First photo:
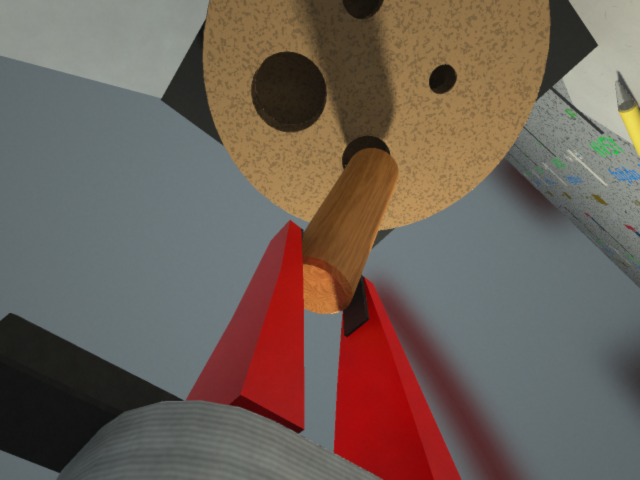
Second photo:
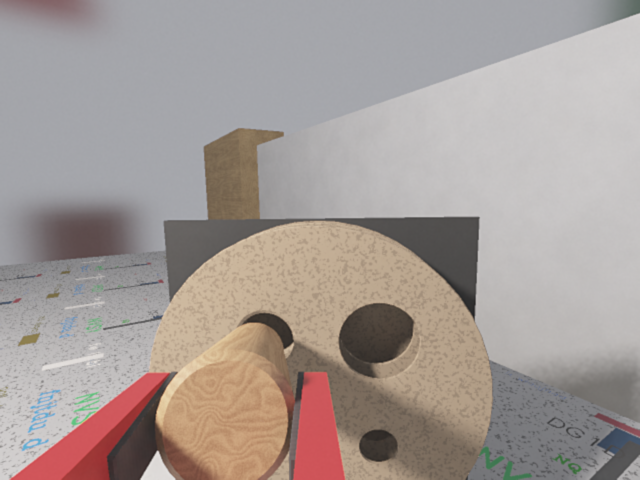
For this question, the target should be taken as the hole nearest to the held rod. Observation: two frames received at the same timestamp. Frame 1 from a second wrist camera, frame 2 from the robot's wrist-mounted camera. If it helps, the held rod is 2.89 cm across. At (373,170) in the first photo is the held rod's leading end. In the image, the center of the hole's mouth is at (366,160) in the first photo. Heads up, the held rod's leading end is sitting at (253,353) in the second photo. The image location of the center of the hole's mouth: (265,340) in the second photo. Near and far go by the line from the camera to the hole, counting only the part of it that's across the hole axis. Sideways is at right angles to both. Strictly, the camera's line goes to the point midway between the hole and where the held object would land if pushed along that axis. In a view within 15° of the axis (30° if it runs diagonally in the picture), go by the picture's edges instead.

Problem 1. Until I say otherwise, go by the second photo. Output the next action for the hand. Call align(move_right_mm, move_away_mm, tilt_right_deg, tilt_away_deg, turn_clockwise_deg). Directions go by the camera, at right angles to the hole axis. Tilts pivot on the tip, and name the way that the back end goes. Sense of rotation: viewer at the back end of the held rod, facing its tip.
align(2.1, -2.2, -2, 21, 0)
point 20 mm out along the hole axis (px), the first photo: (370,173)
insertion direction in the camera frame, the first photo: [0.00, -0.55, 0.84]
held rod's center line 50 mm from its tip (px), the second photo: (245,375)
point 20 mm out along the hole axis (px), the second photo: (255,359)
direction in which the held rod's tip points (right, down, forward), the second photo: [-0.13, 0.17, 0.98]
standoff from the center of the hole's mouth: 12.7 mm
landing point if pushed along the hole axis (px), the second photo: (259,342)
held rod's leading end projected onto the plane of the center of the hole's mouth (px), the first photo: (370,162)
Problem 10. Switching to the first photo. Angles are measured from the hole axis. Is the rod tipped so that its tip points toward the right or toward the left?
Its tip points toward the right.
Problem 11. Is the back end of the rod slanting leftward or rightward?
It slants leftward.
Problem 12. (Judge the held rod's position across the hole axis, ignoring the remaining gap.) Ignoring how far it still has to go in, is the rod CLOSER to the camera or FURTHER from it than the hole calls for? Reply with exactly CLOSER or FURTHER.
FURTHER
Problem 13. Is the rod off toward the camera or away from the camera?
away from the camera
